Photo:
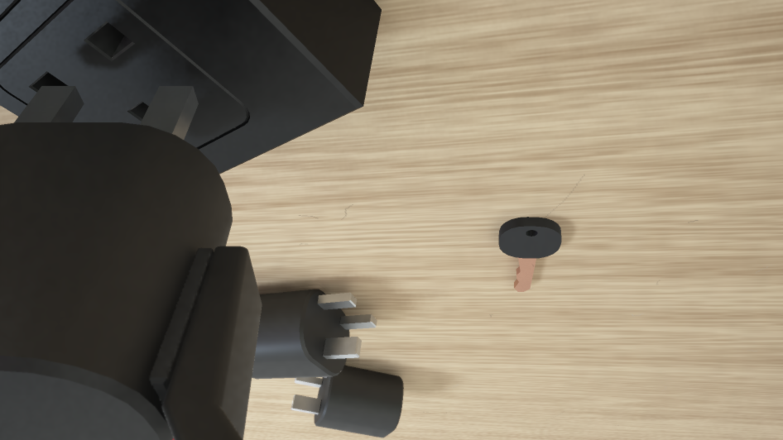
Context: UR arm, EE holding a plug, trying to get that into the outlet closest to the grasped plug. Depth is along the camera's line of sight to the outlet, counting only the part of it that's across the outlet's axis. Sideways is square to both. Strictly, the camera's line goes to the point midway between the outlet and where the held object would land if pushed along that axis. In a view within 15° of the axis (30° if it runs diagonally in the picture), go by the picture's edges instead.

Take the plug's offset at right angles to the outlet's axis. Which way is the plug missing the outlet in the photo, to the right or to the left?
It's missing it to the right.
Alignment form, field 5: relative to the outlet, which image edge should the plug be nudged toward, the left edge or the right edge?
Left edge
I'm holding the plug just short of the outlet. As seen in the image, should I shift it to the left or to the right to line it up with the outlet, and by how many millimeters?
To the left, 5.5 mm
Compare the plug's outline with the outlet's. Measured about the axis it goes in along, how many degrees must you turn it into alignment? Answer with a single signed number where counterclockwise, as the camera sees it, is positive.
+35.2 degrees
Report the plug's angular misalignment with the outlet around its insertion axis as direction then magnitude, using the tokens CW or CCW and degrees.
CW 35.2
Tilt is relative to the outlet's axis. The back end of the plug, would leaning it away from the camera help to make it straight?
Yes
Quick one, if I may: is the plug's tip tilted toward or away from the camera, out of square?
Away
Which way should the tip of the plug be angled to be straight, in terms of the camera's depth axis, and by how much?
Toward the camera, 10.3°
